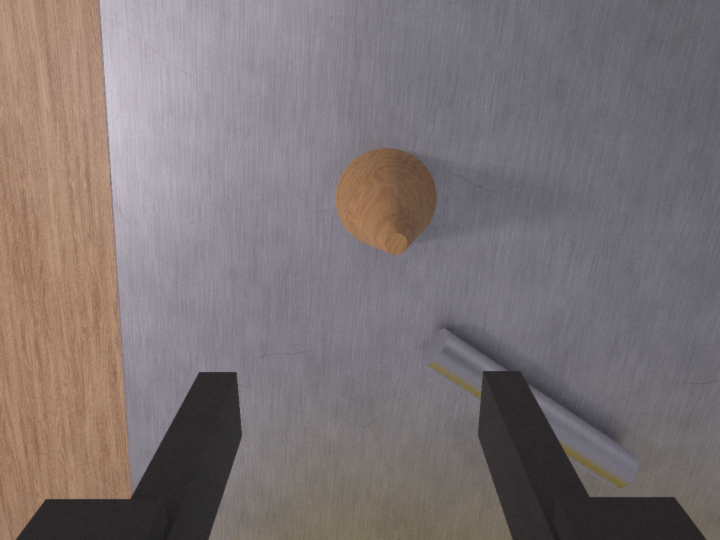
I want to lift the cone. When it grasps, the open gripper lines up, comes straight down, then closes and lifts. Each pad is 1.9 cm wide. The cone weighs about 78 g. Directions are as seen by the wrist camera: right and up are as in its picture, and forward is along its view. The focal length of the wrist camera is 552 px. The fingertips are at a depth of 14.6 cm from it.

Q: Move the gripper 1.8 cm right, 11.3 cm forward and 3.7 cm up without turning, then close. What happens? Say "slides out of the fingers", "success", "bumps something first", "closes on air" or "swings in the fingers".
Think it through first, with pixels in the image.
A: Open fingertips: [330, 264] and [465, 264]
Their height above the table: 10.3 cm
Way in: clear.
Between the pads: nothing. They close 0.2 cm short of it.
Answer: closes on air

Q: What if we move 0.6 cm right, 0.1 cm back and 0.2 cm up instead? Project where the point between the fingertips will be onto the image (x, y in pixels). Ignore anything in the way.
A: [383, 395]

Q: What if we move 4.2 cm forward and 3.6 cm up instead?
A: [359, 267]
